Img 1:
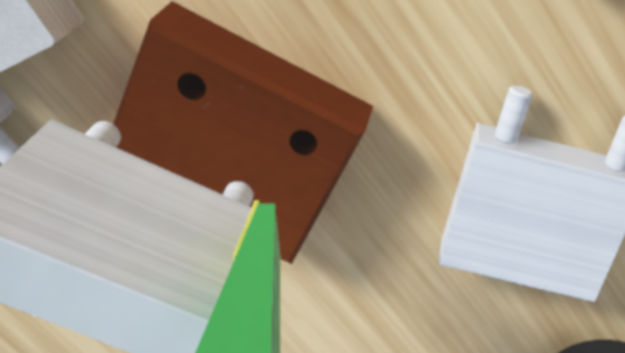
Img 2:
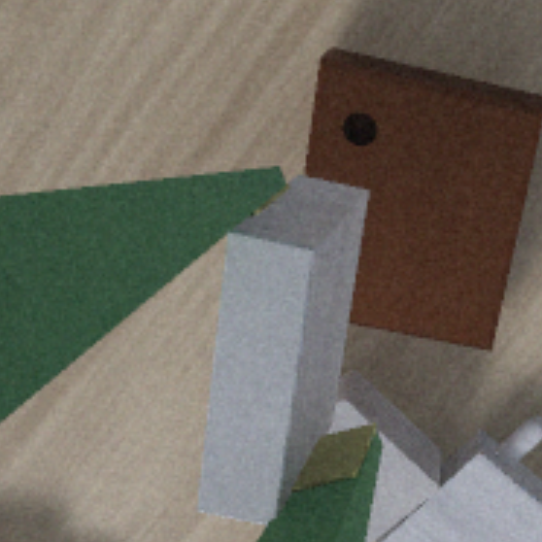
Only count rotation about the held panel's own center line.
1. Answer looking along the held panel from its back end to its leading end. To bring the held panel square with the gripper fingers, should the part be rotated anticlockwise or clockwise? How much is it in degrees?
anticlockwise, 28 degrees

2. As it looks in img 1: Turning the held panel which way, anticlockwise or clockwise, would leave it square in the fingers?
anticlockwise
